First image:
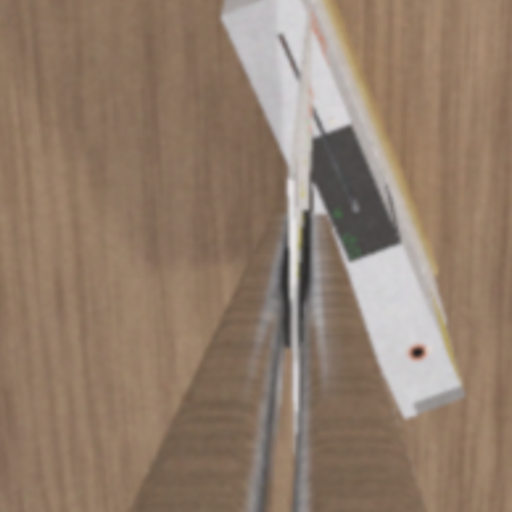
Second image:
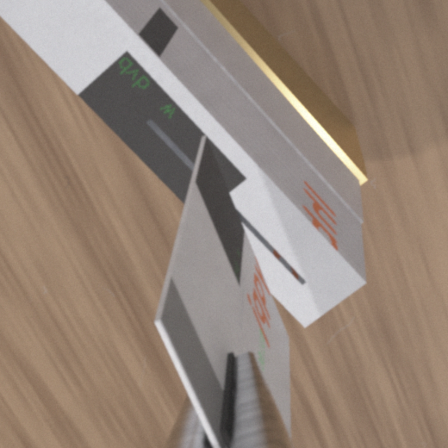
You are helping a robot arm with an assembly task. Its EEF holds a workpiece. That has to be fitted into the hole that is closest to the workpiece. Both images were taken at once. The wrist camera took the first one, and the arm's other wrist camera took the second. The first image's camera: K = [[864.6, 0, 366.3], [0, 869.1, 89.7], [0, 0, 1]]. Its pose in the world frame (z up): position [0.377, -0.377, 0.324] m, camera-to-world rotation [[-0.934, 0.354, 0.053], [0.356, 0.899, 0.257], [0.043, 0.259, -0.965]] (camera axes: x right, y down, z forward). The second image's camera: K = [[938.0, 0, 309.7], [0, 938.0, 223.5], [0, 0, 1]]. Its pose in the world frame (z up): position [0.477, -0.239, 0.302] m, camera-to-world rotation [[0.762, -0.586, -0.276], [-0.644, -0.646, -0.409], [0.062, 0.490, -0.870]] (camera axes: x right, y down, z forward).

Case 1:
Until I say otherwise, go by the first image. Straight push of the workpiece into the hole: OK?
Not yet. Tilt the workpiece's tail end 3.1 degrees right, pivoting on its tip. Turn it 21.1 degrees counterclockwise, as seen from its tail end. Shift the workpiece 2.2 mm right and 7.1 mm farther from the camera. Then guide it straight in.
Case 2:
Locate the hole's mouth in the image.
(320, 126)
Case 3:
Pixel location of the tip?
(310, 113)
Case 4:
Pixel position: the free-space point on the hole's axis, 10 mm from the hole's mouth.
(321, 142)
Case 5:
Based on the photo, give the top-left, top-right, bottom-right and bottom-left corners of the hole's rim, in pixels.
(278, 38), (284, 36), (357, 207), (353, 209)
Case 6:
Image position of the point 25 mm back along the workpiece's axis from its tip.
(307, 158)
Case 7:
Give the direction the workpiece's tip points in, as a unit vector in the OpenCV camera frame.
[-0.03, -0.38, 0.92]
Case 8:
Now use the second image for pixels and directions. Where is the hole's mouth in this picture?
(229, 205)
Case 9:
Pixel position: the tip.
(247, 241)
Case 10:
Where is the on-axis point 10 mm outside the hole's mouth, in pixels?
(225, 222)
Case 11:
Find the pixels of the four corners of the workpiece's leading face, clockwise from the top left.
(204, 141), (208, 140), (287, 332), (283, 333)
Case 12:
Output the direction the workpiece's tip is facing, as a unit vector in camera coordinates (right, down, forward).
[-0.03, -0.38, 0.92]
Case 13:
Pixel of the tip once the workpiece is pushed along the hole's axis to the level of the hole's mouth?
(250, 227)
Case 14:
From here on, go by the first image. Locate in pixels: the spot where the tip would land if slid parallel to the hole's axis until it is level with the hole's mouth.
(309, 101)
